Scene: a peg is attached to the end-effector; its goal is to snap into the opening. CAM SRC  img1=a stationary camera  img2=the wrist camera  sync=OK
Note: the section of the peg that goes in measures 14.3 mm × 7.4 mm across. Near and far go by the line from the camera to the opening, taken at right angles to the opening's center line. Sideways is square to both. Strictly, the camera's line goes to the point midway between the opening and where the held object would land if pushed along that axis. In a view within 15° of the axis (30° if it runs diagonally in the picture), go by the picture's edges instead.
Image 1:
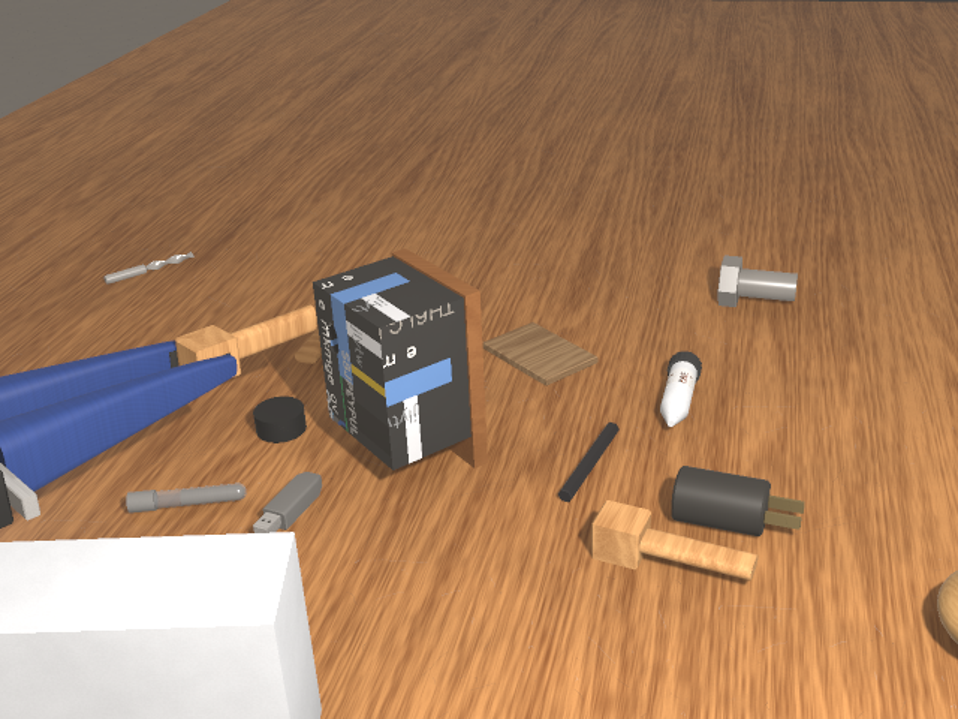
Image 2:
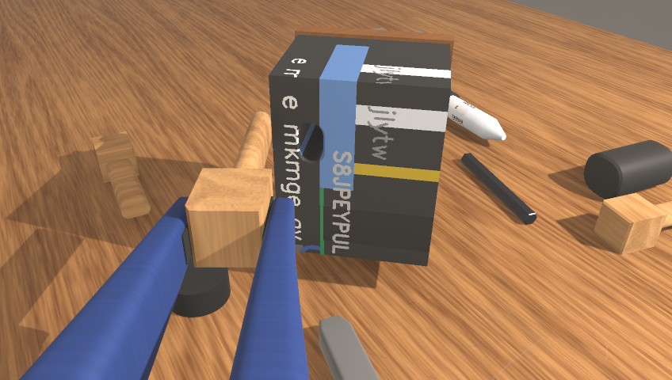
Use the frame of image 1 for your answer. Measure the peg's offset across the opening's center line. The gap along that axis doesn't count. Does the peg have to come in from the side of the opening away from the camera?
Yes
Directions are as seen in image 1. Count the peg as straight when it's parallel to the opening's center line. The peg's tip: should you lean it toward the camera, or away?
toward
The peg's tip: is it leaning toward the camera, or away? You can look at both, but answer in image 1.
away
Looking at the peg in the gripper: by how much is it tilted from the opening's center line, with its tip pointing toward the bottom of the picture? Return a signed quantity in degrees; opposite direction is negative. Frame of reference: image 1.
-1.5
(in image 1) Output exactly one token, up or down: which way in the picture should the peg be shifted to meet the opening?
down
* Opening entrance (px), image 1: (332, 338)
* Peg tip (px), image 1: (312, 317)
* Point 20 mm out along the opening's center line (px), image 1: (297, 351)
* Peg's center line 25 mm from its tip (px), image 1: (272, 332)
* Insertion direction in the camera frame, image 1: [0.81, -0.32, 0.49]
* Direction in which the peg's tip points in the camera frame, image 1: [0.71, -0.32, 0.63]
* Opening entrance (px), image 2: (310, 143)
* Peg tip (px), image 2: (261, 128)
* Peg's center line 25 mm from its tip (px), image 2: (252, 158)
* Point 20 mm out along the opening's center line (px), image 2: (299, 169)
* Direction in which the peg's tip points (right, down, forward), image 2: [0.01, -0.50, 0.87]
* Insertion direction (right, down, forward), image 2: [0.16, -0.54, 0.83]
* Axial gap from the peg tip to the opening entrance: 1.0 mm
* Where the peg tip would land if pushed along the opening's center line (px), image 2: (262, 127)
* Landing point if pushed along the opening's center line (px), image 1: (313, 317)
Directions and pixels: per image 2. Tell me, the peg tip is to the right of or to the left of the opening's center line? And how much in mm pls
Left, 19.0 mm
